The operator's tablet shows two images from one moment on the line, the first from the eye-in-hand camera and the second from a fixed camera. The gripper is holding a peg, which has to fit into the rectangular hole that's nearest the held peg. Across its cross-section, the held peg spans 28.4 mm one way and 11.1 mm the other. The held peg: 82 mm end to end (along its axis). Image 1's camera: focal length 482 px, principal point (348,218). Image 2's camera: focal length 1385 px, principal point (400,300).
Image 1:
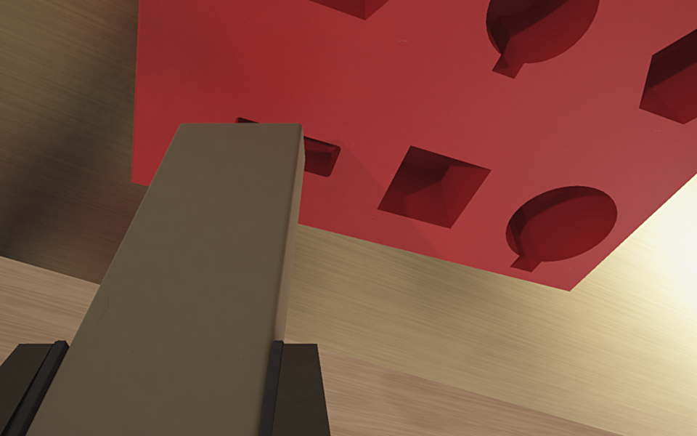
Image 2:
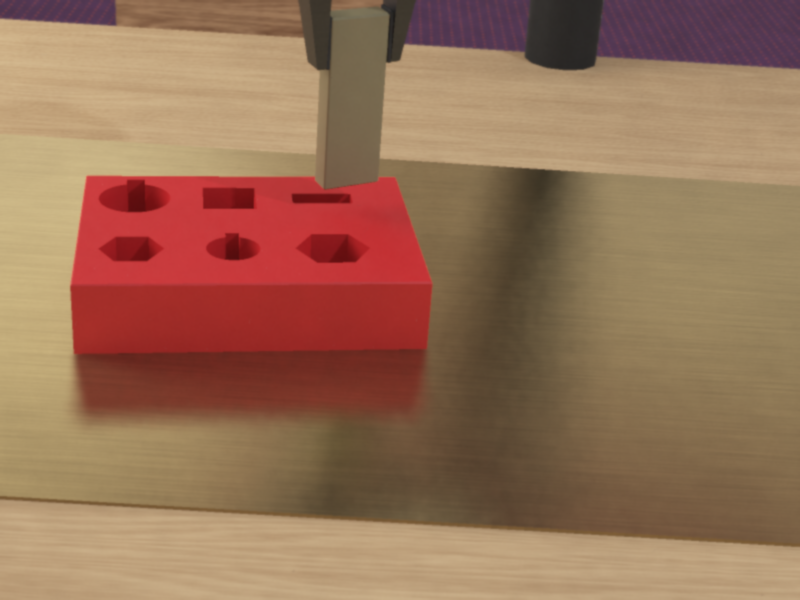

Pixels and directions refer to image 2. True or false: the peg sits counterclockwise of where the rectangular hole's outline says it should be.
True.
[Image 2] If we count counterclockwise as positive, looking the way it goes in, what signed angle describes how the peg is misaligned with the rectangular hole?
19°
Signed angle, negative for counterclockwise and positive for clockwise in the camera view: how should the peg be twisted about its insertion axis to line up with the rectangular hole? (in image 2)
19°
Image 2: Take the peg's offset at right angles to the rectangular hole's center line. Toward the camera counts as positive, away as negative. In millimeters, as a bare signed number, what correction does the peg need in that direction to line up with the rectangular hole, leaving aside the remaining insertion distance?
-6
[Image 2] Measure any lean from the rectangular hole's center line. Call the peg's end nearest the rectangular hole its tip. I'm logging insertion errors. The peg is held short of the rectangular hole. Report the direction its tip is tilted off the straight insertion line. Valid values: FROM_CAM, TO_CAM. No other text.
FROM_CAM
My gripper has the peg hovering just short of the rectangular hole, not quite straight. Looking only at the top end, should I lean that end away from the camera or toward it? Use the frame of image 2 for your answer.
Away from the camera.
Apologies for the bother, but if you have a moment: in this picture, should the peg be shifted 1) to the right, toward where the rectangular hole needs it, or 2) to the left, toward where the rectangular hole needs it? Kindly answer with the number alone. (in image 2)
2
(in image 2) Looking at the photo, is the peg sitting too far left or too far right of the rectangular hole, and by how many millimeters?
Too far right, 11 mm
